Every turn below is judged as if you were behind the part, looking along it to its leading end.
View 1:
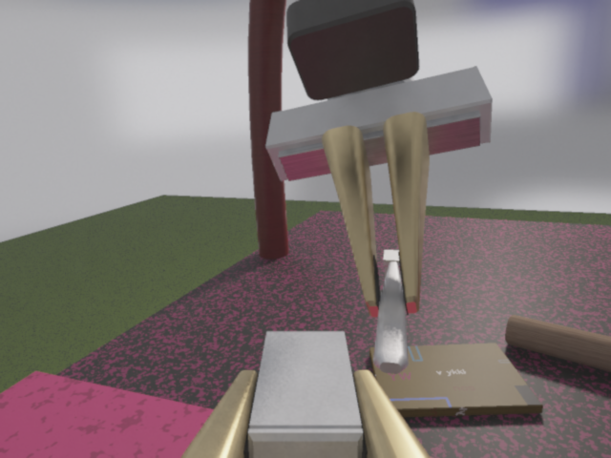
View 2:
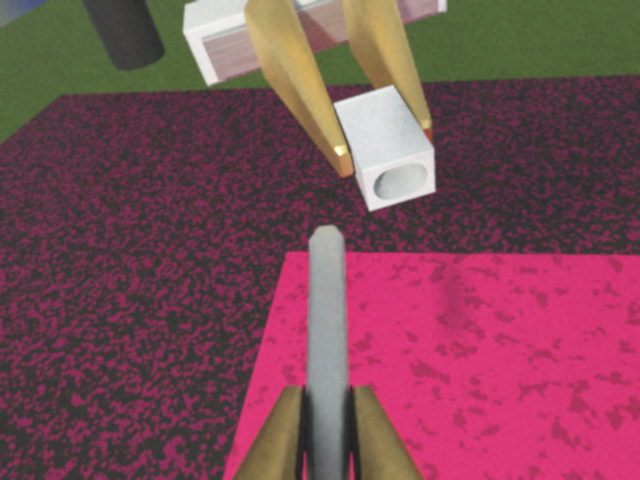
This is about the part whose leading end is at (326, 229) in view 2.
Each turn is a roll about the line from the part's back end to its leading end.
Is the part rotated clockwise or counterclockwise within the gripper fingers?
counterclockwise
